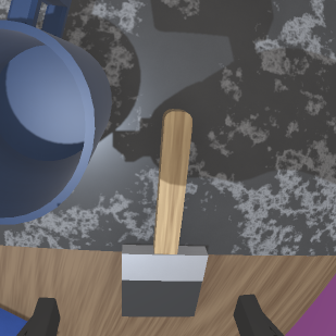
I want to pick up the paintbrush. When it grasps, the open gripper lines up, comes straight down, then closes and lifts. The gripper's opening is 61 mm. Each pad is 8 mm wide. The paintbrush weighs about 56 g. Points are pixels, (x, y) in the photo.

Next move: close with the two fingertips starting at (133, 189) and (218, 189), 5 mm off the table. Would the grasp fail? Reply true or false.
false
